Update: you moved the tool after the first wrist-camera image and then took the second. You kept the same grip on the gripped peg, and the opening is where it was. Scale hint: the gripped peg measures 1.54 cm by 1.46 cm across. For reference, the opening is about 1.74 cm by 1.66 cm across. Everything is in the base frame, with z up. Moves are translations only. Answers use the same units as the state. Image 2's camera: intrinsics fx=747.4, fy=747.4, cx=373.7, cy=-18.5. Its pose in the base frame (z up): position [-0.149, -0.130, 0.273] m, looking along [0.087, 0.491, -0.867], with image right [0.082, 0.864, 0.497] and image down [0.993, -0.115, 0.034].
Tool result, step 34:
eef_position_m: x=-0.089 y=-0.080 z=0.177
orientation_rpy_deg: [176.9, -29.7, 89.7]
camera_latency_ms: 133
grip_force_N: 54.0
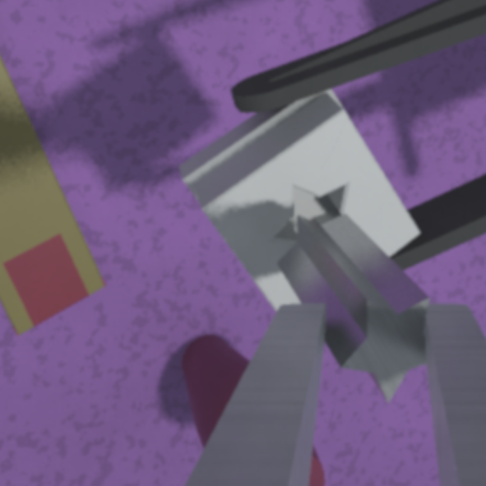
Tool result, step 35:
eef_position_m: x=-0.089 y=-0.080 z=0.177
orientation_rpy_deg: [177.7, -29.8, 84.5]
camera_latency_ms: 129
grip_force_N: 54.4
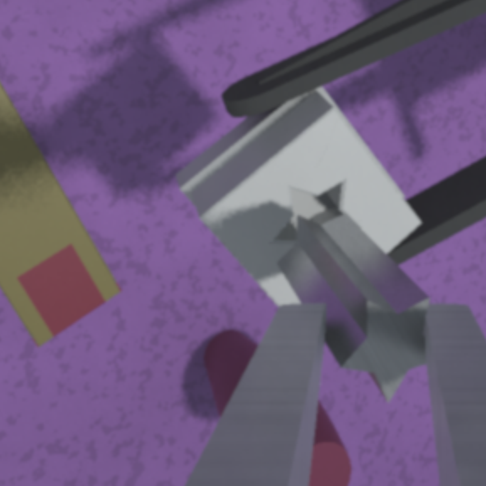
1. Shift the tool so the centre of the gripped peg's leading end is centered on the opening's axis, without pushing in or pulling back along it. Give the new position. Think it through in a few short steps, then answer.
Now at x=-0.089 y=-0.080 z=0.177
Move by x=0.000 y=0.003 z=0.000
x: -0.089 + 0.000 = -0.089
y: -0.080 + 0.003 = -0.077
z: 0.177 + 0.000 = 0.177
So: x=-0.089 y=-0.077 z=0.177
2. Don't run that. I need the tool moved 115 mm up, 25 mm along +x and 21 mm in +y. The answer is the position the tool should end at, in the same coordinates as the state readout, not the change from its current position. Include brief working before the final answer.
Now at x=-0.089 y=-0.080 z=0.177
Move by x=0.025 y=0.021 z=0.115
x: -0.089 + 0.025 = -0.064
y: -0.080 + 0.021 = -0.059
z: 0.177 + 0.115 = 0.292
So: x=-0.064 y=-0.059 z=0.292
